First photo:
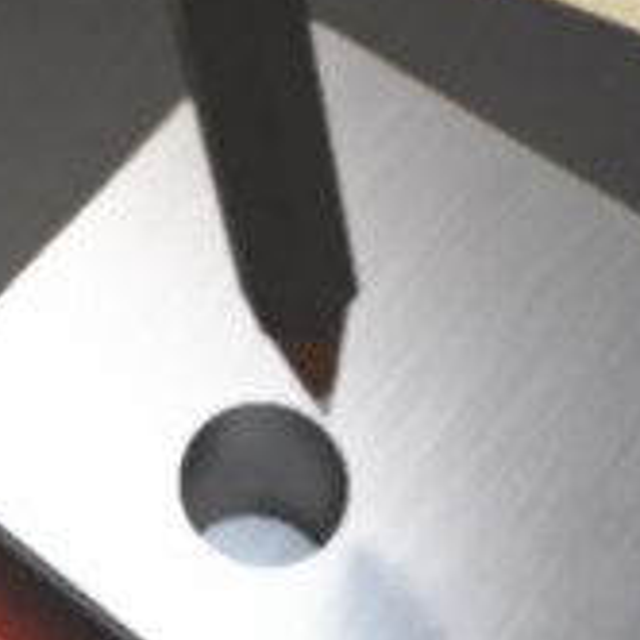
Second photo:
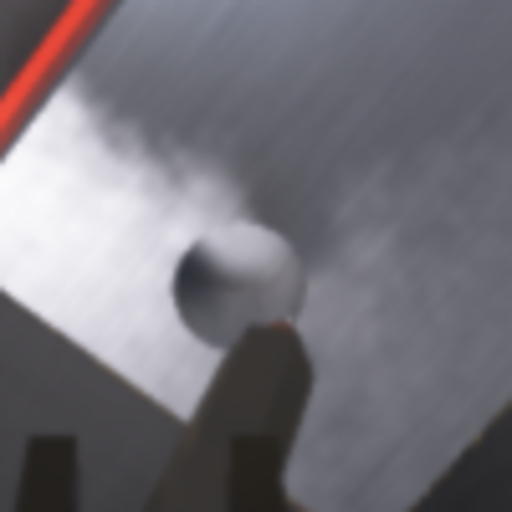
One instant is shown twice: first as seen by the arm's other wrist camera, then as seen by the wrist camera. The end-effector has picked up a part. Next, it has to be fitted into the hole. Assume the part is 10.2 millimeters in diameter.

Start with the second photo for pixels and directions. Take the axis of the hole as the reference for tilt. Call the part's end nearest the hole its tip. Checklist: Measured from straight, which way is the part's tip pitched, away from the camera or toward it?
The tip is pitched 5° away from the camera.
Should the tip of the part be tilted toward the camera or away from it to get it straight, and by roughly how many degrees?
Toward the camera, 5°
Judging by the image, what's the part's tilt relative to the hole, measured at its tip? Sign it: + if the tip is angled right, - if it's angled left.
9°
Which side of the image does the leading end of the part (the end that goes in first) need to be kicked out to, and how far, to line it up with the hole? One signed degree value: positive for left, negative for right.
9°
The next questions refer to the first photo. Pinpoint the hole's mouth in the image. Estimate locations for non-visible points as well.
(263, 482)
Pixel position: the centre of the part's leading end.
(325, 412)
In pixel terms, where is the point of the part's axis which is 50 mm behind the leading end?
(243, 36)
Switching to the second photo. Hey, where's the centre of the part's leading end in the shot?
(287, 322)
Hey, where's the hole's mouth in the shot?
(239, 289)
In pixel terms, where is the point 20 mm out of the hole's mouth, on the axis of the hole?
(246, 344)
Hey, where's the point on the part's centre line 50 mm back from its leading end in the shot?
(225, 471)
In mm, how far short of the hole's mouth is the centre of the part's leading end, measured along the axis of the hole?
12.8 mm
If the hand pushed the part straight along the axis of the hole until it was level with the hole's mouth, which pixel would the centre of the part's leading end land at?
(281, 287)
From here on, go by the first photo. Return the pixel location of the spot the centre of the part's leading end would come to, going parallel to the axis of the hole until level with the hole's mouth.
(317, 481)
